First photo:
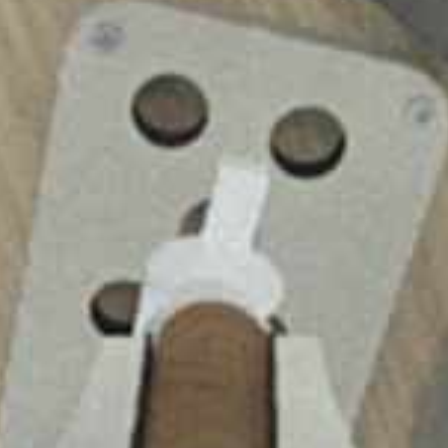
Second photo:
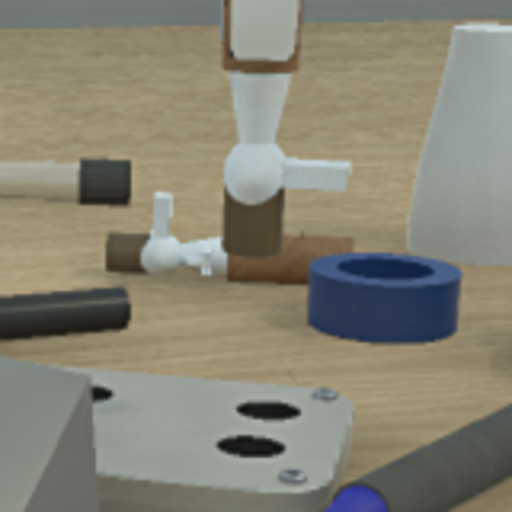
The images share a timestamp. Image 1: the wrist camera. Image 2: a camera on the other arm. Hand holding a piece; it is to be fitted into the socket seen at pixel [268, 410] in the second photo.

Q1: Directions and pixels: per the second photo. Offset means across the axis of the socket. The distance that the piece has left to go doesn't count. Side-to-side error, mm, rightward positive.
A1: -4 mm

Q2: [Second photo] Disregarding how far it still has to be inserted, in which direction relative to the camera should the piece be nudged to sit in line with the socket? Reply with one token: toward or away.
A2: away

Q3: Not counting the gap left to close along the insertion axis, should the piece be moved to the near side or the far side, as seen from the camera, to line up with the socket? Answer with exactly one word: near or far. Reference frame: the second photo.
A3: far

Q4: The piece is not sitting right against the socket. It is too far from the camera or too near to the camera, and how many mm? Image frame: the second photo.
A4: Too near to the camera, by 8 mm.
